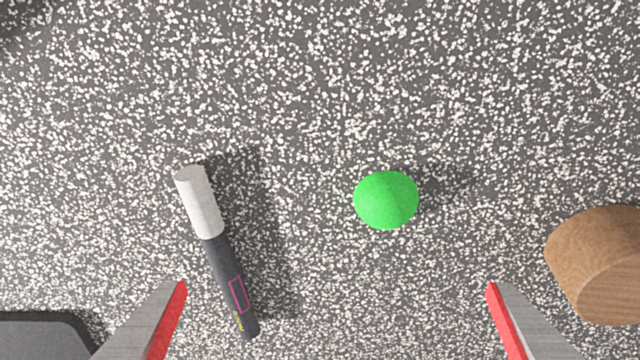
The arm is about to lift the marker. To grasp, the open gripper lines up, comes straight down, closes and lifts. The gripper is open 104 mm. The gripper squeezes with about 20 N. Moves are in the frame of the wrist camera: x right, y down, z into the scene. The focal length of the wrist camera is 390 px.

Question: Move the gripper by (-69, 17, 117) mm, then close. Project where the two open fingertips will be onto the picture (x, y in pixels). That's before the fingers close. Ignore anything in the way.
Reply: (141, 263) and (300, 263)

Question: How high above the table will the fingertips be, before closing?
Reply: 4 mm

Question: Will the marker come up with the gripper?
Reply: Yes

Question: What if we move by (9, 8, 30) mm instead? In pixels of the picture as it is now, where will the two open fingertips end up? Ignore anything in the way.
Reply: (232, 286) and (478, 287)

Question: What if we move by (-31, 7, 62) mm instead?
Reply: (167, 266) and (372, 267)

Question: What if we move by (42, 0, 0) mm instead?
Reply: (305, 286) and (607, 288)

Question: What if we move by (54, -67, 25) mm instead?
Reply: (337, 109) and (593, 106)
